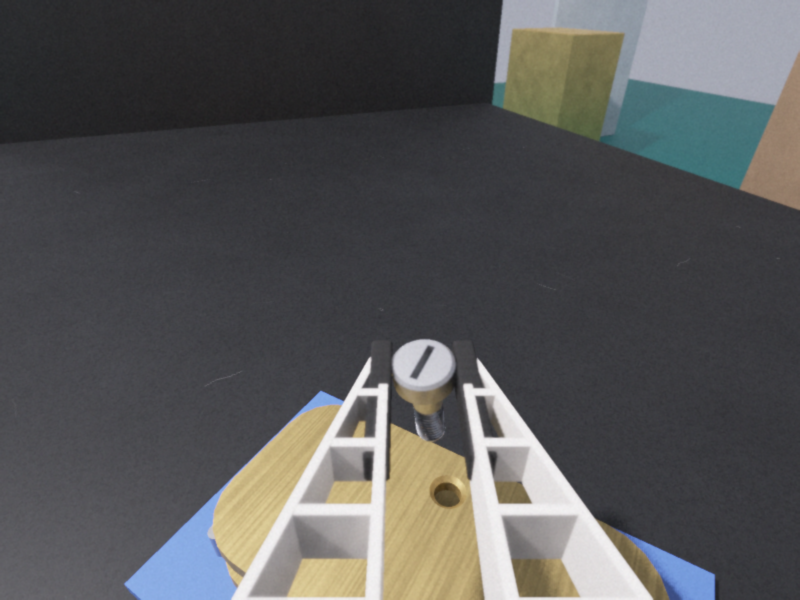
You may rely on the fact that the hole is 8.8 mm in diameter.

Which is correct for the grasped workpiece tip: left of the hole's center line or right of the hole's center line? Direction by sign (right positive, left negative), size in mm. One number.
-6

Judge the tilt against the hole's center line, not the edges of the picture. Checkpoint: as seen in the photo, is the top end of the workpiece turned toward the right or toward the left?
left

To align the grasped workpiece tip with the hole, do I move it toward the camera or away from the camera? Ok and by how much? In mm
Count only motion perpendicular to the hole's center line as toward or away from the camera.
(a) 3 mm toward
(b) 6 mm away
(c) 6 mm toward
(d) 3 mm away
d

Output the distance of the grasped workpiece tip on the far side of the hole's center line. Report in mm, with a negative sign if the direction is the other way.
-3

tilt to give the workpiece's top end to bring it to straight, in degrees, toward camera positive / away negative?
-11°

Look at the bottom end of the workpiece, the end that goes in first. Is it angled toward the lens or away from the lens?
away
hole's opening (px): (447, 491)
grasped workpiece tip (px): (431, 429)
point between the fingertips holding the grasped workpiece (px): (422, 352)
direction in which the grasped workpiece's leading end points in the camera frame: [0.11, 0.72, 0.69]
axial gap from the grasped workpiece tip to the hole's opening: 32 mm
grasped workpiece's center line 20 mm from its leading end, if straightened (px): (434, 377)
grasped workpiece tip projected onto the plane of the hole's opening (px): (427, 496)
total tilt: 12 degrees
